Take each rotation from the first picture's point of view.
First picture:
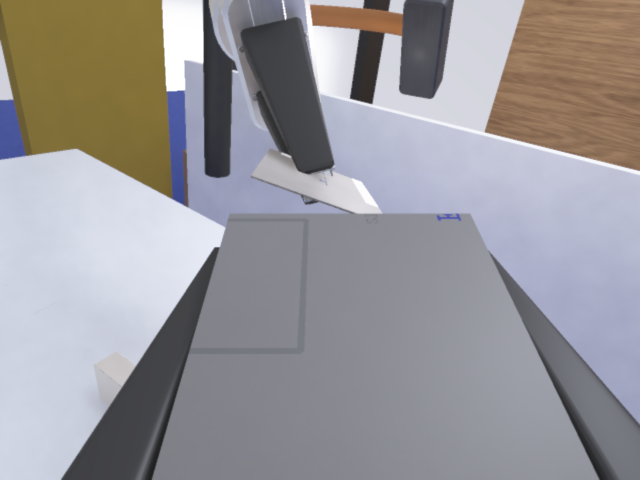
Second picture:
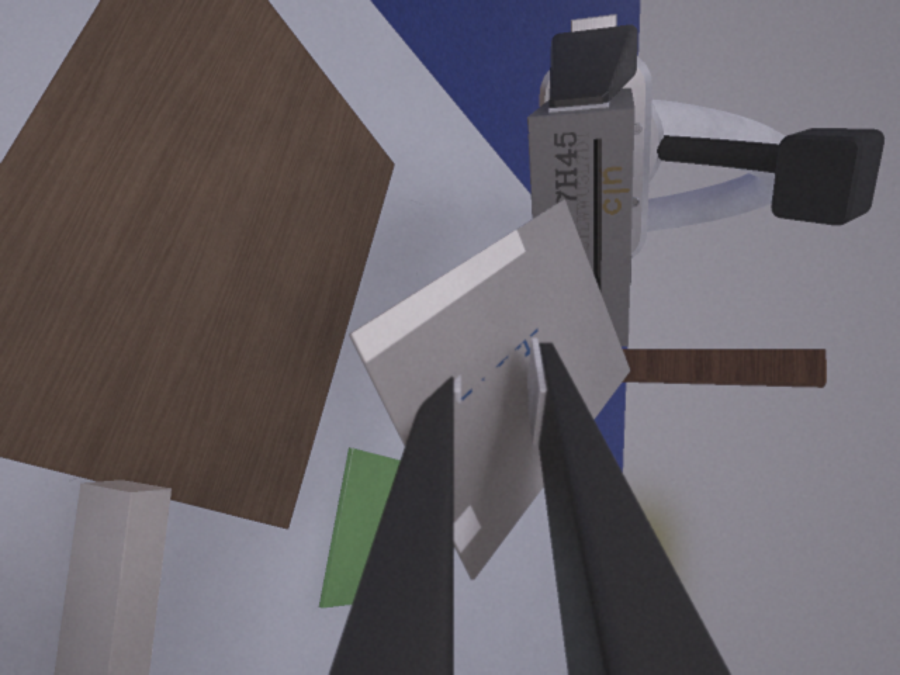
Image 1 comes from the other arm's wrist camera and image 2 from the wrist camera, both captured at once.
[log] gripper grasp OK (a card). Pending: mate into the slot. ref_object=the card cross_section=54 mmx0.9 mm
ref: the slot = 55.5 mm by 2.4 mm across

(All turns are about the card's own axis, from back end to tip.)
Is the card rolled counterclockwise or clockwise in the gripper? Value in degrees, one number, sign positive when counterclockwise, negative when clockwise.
-29
